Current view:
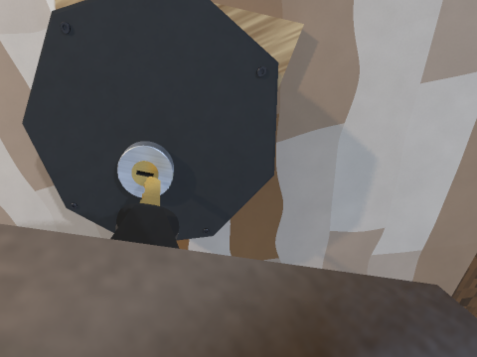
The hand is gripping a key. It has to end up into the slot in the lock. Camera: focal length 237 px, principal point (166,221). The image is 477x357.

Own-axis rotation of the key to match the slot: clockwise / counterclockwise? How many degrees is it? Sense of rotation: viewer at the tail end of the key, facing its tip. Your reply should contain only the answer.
0 deg

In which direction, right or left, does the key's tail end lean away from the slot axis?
Right

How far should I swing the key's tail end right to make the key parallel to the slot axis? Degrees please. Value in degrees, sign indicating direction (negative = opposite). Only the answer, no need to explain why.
-5

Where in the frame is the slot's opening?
(145,174)

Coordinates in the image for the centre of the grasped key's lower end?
(151,178)

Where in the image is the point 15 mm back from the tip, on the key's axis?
(150,192)

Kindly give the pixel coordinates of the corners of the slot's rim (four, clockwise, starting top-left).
(136,170), (153,173), (153,177), (136,174)

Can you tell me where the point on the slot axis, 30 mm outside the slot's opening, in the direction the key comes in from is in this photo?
(134,201)

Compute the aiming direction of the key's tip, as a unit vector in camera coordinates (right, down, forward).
[-0.02, -0.58, 0.81]

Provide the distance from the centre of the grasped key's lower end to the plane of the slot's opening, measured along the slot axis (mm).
4.0

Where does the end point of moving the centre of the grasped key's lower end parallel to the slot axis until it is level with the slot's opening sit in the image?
(152,175)

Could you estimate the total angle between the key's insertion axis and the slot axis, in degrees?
5
